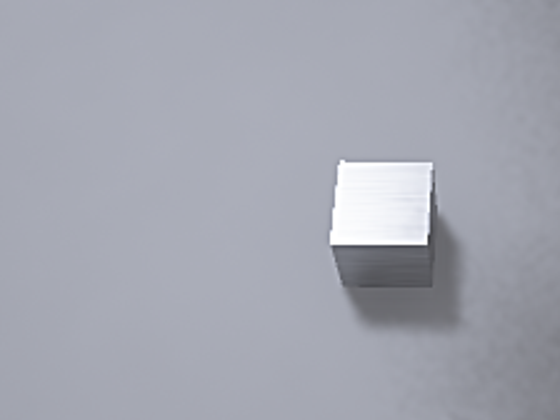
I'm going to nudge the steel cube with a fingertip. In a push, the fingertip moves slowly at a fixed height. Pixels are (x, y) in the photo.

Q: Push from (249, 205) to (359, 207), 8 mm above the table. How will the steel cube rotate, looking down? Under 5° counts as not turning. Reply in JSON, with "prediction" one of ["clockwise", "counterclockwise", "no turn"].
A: {"prediction": "clockwise"}

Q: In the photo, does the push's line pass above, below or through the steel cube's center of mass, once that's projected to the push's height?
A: Above it

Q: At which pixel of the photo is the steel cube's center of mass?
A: (386, 225)

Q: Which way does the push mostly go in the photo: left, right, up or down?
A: right
